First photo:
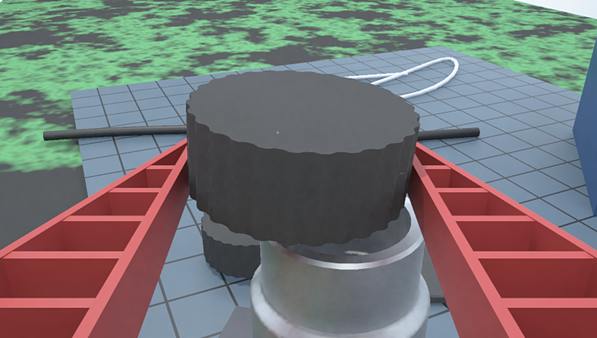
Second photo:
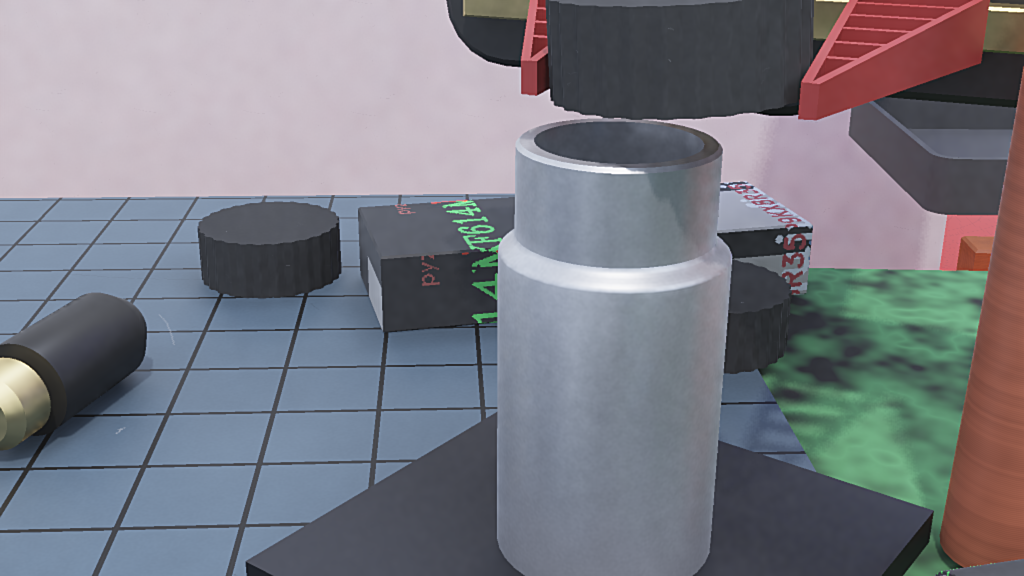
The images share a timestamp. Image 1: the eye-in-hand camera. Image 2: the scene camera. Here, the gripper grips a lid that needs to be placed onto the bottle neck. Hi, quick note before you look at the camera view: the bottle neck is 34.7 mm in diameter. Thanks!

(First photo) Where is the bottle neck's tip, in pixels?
[342, 214]

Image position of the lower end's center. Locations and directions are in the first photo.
[297, 183]

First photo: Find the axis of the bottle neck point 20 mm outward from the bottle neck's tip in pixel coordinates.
[346, 126]

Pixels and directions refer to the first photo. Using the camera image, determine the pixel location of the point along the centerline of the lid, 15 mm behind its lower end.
[303, 112]

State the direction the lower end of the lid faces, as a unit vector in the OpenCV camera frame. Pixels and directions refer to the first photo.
[-0.07, 0.89, 0.45]

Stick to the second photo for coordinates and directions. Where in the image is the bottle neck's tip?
[618, 141]

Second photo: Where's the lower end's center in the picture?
[679, 92]

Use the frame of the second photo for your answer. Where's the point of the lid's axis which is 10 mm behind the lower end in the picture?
[678, 30]

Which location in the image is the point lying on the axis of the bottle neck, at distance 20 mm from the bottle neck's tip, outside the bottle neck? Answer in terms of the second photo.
[623, 20]

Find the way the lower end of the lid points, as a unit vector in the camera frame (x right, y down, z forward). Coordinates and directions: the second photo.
[0.06, 0.94, 0.34]

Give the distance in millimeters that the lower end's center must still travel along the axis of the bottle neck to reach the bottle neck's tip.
8.6 mm

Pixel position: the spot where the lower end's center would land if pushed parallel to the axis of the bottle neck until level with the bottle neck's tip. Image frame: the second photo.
[676, 143]

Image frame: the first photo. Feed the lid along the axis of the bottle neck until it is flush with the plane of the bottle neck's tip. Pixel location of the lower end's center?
[297, 220]

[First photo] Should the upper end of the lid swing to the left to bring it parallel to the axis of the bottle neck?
Yes

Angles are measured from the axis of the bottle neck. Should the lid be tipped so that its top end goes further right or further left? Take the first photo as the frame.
left

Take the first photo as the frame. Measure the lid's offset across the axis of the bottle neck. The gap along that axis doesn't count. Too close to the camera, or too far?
Too close.

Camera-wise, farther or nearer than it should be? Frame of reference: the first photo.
Nearer
